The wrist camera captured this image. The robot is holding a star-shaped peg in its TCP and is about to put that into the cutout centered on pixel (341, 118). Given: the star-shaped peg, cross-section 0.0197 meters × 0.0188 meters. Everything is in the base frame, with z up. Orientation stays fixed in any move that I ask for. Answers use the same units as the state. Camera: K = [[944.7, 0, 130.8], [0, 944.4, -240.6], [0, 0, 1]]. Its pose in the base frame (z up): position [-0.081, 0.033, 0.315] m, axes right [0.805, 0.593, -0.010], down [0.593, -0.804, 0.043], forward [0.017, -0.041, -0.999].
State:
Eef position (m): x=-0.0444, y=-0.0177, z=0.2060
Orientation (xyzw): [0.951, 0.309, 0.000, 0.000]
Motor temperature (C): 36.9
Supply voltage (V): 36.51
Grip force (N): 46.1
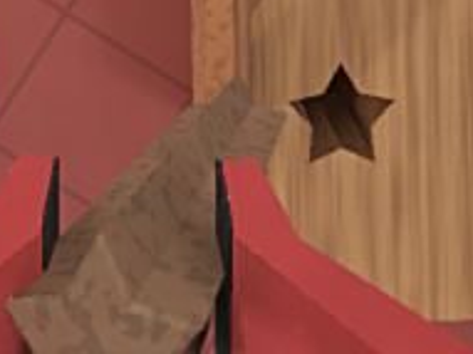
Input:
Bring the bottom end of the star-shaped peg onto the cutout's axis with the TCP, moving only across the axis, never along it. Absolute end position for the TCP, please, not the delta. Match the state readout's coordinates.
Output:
x=-0.0239, y=-0.0068, z=0.2060

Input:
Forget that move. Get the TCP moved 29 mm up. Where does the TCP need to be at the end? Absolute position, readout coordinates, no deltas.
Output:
x=-0.0444, y=-0.0177, z=0.2350
